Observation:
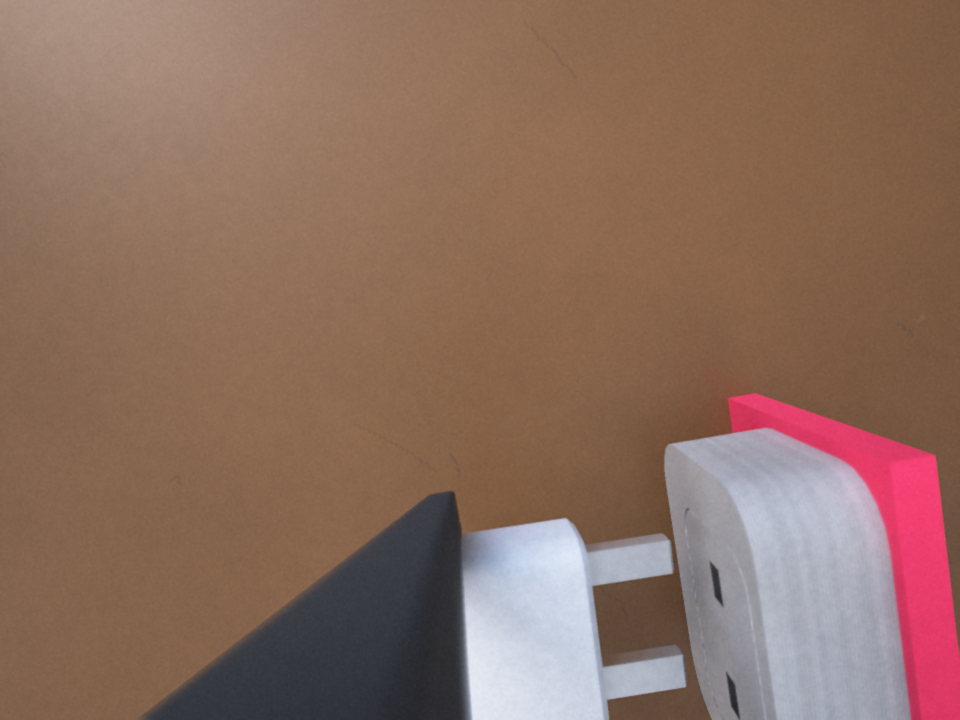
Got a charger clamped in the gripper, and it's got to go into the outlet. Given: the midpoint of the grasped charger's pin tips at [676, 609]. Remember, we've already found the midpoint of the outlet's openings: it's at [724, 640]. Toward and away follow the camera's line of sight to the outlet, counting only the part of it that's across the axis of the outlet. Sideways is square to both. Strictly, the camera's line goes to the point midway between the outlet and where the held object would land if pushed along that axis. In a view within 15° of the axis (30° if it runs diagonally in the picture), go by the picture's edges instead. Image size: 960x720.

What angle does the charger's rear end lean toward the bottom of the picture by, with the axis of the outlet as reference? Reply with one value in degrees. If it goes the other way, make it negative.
-1

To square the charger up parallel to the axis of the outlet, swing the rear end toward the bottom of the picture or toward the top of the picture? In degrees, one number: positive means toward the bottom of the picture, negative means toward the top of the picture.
1

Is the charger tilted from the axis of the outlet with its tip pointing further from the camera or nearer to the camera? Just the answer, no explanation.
further

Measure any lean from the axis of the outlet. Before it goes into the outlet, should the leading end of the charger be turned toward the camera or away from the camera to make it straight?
toward

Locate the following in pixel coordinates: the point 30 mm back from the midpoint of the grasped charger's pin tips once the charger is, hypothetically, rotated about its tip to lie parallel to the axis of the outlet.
[518, 635]

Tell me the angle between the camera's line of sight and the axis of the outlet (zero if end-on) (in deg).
77°

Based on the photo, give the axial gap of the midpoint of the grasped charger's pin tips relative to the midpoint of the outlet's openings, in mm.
7.8 mm

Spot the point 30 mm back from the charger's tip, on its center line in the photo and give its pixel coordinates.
[518, 634]

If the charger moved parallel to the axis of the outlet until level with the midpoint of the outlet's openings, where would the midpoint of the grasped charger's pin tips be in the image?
[717, 602]

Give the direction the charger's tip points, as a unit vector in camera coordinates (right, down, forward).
[0.99, -0.14, 0.03]
